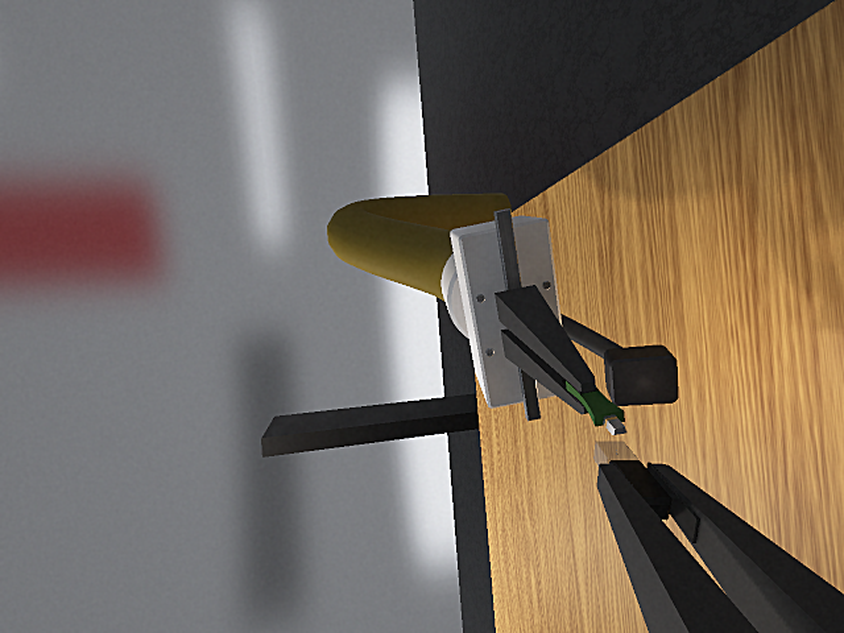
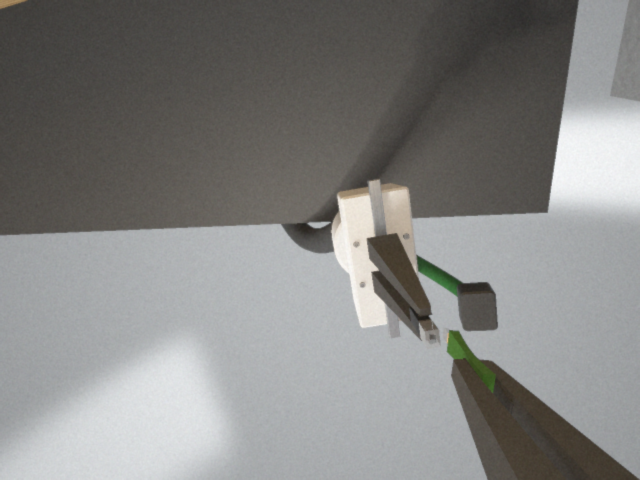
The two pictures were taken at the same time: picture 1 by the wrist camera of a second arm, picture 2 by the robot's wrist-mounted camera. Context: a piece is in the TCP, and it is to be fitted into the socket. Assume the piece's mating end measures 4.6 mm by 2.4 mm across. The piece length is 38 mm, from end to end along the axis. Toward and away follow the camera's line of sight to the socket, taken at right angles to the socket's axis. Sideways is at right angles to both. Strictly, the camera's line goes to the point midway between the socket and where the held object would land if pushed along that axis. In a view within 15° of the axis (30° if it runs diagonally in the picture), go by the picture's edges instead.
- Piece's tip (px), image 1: x=620, y=431
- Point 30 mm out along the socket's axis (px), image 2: x=460, y=381
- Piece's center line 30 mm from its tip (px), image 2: x=476, y=372
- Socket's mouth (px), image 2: x=432, y=339
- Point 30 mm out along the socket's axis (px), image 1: x=575, y=406
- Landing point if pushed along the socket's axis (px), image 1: x=623, y=434
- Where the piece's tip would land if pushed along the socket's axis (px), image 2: x=443, y=329
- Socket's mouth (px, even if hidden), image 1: x=608, y=450
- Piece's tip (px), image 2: x=445, y=331
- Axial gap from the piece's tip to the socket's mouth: 2.2 mm

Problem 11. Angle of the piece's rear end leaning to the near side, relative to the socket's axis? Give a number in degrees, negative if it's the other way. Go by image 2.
1

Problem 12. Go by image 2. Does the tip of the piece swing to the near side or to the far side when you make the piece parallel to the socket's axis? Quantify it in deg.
Near side, 1 degree
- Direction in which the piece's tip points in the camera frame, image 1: [-0.01, 0.23, -0.97]
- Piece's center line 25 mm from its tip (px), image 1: x=591, y=397

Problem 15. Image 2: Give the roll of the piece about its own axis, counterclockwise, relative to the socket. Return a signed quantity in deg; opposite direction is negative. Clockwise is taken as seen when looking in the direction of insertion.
-11

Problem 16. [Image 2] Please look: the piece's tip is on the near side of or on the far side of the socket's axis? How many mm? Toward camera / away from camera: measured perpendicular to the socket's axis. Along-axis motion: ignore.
Near side, 1.2 mm

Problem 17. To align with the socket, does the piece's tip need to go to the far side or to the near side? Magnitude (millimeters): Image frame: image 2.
Far side, 1.2 mm
